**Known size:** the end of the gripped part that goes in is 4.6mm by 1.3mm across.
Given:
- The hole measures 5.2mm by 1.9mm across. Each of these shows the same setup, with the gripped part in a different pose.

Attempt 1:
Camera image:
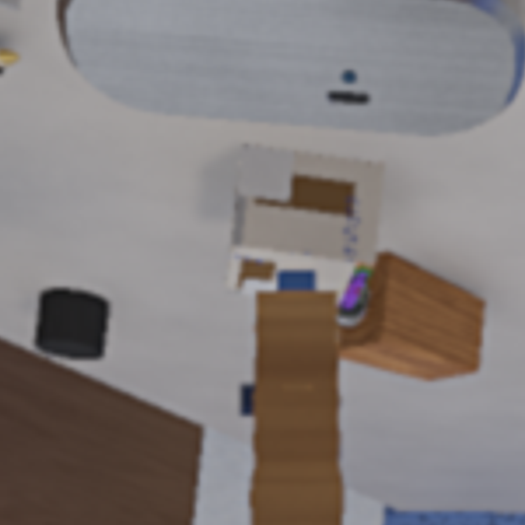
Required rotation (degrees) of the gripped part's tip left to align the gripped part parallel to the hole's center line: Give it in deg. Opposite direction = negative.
-6

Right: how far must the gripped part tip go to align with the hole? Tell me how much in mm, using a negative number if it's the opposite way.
3.7

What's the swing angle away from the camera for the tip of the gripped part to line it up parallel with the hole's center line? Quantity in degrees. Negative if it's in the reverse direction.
-10
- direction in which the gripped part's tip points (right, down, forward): [0.00, -0.87, 0.50]
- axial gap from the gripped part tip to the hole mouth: 29.0 mm

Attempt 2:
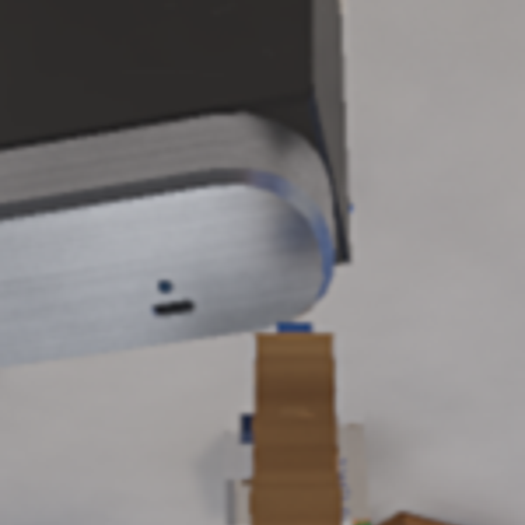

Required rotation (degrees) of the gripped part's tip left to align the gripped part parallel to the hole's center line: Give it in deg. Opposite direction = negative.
0

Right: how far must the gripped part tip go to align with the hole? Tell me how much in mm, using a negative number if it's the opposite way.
-15.2

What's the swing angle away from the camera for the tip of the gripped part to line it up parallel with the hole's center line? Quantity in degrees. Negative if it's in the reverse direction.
-7
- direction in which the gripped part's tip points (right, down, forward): [-0.01, -0.75, 0.66]
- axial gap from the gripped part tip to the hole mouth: 6.8 mm

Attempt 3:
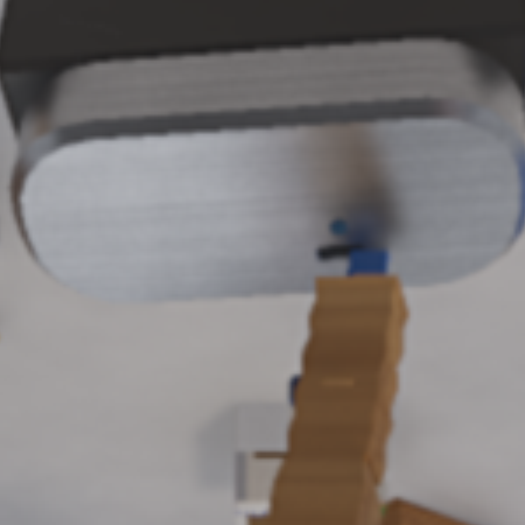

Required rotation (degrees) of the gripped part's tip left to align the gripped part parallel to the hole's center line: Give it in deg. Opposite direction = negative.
9

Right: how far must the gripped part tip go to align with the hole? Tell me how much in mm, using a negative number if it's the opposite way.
-3.4

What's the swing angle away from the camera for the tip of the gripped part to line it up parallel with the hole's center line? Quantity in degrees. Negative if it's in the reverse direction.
9
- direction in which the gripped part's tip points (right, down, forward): [0.16, -0.90, 0.40]
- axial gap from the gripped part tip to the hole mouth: 0.6 mm

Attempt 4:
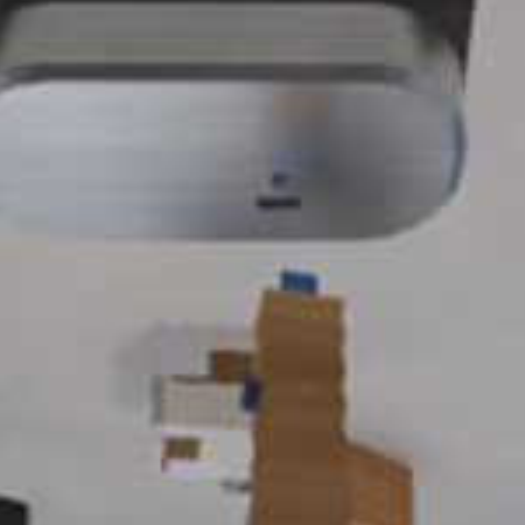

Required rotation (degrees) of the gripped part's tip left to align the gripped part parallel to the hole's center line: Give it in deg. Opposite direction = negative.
0

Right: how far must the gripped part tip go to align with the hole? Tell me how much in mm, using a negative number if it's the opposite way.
-2.3

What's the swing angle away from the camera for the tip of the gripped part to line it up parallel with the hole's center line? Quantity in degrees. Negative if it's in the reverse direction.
-1
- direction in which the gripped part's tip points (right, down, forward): [0.00, -0.86, 0.50]
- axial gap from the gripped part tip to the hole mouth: 8.8 mm

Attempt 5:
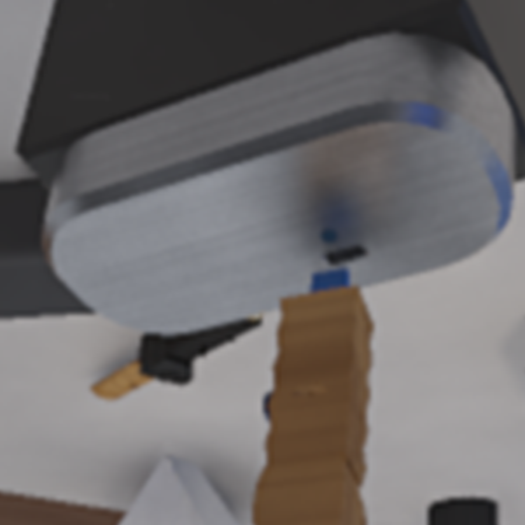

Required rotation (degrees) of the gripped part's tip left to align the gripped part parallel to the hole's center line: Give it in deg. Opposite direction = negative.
-2

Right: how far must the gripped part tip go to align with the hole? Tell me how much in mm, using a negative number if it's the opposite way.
1.4

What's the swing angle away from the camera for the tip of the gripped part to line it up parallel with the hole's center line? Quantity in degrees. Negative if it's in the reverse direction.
-3
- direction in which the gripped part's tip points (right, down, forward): [0.07, -0.87, 0.49]
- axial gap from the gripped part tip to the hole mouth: 2.5 mm

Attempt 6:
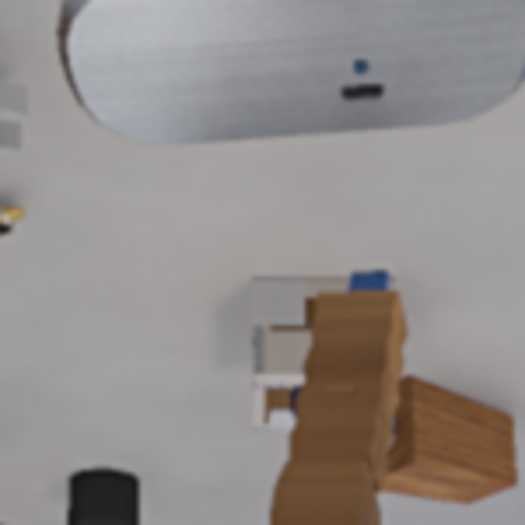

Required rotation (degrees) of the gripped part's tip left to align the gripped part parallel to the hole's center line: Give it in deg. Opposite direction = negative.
9

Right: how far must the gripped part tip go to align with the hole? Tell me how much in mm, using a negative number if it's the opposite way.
-0.2
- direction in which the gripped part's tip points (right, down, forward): [0.16, -0.86, 0.48]
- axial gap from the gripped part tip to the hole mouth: 26.3 mm

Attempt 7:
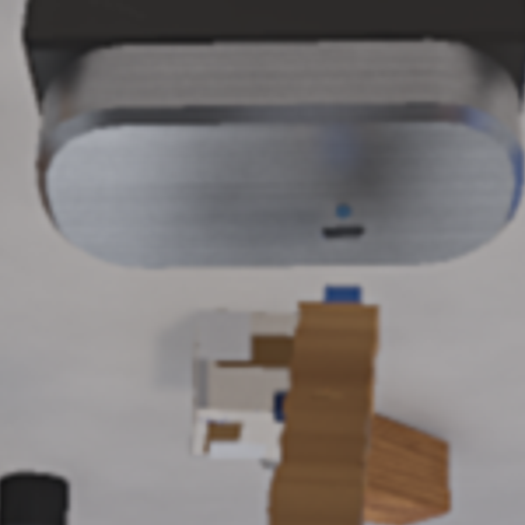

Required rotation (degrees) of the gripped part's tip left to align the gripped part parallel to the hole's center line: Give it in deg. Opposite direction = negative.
6

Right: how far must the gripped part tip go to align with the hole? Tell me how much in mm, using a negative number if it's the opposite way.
0.1

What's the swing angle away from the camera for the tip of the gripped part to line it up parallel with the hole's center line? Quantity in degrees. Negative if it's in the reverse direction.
-6
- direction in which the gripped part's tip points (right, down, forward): [0.10, -0.84, 0.54]
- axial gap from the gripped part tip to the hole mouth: 10.0 mm

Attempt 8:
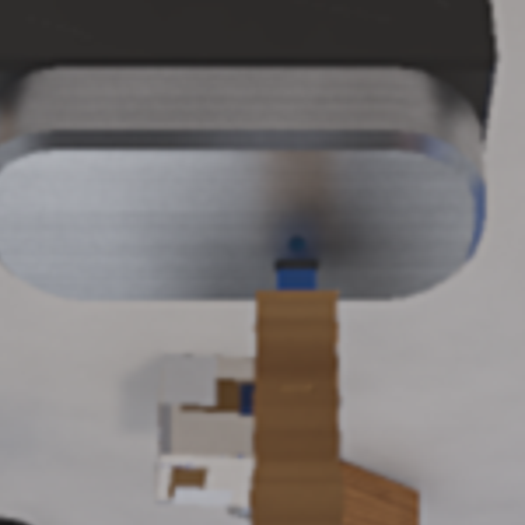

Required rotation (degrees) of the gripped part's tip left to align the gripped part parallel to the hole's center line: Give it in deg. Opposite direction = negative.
0

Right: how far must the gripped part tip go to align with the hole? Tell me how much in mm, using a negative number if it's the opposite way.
0.0

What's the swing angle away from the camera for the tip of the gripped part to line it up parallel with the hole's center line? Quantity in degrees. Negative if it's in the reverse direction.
0
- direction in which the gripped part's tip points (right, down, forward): [0.00, -0.87, 0.50]
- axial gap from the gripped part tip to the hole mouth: 1.0 mm
